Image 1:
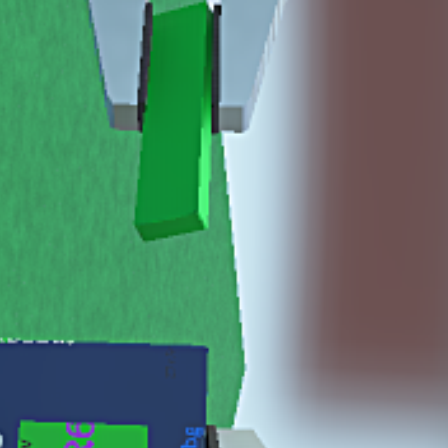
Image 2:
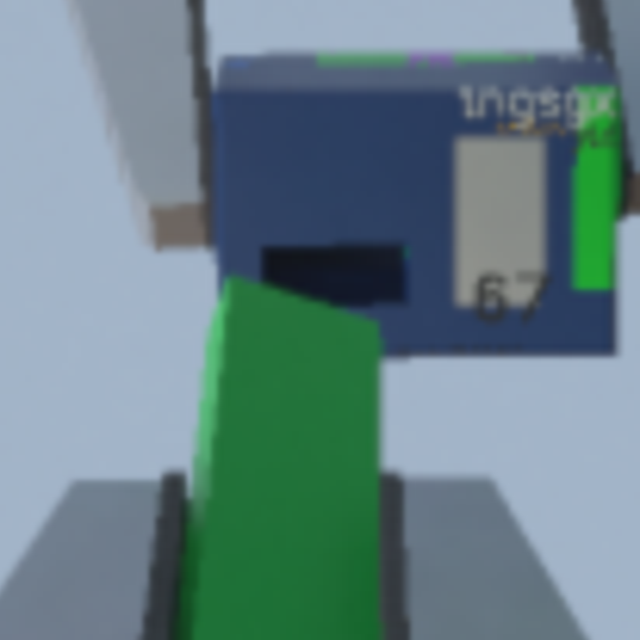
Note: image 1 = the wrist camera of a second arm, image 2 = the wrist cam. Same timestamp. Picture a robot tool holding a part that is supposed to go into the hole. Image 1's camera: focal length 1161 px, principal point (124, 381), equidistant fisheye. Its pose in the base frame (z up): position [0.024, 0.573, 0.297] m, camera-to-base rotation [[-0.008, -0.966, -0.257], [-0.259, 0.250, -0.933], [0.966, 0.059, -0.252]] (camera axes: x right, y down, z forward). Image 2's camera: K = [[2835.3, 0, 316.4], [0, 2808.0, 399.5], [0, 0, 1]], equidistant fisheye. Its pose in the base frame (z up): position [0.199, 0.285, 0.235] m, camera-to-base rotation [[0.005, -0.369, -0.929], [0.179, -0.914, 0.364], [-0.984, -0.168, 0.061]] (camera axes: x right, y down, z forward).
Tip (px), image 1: (170, 228)
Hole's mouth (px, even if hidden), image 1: (146, 381)
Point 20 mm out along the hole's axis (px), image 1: (152, 278)
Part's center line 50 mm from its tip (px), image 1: (181, 50)
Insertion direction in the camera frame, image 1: [-0.06, 0.92, -0.39]
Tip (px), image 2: (294, 324)
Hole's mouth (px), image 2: (334, 275)
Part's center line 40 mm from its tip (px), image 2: (281, 590)
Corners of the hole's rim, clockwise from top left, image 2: (260, 245), (408, 243), (408, 305), (261, 307)
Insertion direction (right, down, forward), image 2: [0.01, -0.28, 0.96]
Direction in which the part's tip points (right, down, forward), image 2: [0.01, -0.46, 0.89]
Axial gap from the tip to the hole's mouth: 29 mm
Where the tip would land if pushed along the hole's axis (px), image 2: (299, 241)
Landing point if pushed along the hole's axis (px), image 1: (163, 375)
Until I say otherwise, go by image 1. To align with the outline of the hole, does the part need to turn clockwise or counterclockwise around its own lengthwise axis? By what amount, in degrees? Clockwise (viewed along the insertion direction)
Counterclockwise, 20°
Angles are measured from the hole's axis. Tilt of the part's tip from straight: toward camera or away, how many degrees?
Toward, 11°
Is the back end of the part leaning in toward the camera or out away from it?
away
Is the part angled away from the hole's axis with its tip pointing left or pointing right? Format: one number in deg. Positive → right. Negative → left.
-1
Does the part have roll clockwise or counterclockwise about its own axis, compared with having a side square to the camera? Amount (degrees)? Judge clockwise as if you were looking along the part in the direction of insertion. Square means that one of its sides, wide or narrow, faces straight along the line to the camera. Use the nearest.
Clockwise, 23°
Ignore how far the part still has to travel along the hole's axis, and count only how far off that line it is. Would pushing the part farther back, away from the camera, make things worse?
No
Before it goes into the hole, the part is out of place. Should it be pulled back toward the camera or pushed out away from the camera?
Pushed out
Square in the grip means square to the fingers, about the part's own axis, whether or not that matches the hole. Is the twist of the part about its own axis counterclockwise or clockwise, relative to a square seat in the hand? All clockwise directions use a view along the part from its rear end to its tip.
Clockwise
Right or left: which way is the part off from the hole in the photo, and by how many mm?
Right, 3 mm
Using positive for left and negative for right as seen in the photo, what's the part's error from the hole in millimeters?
-3 mm
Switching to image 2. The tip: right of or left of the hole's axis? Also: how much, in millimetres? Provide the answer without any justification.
Left, 3 mm
